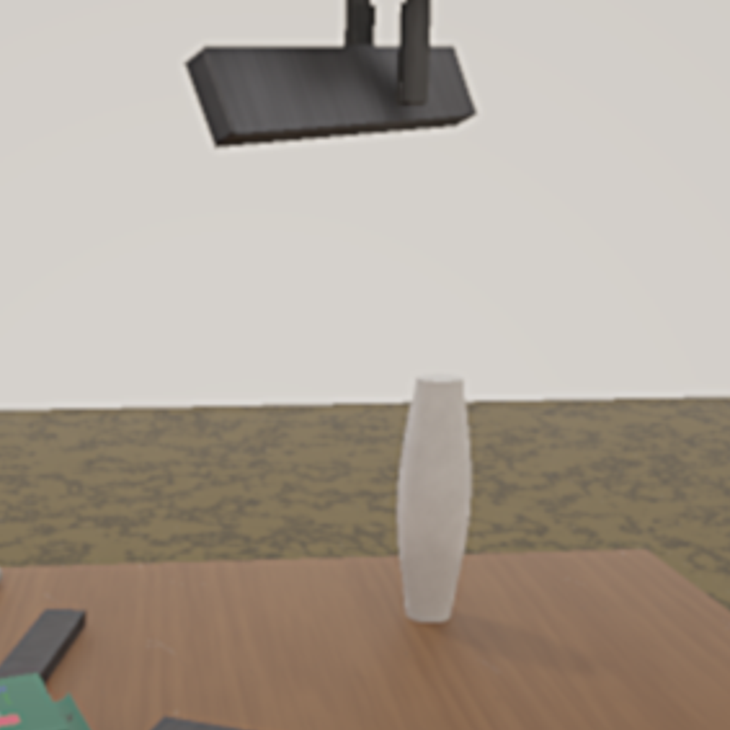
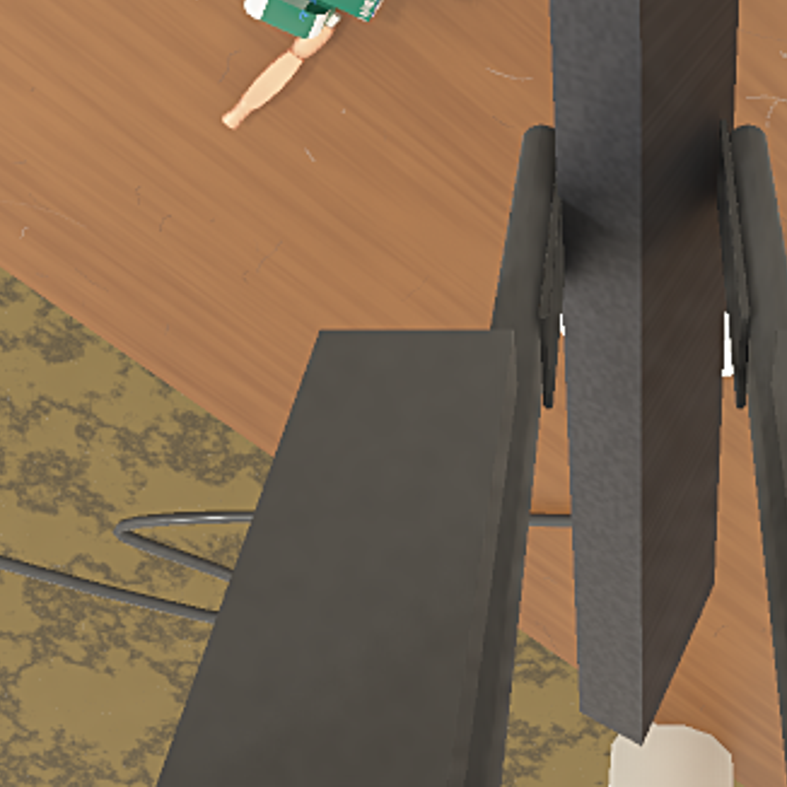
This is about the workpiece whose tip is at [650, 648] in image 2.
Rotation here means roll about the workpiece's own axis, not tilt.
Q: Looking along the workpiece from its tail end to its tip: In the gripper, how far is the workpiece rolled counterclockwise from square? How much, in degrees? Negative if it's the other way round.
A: -27
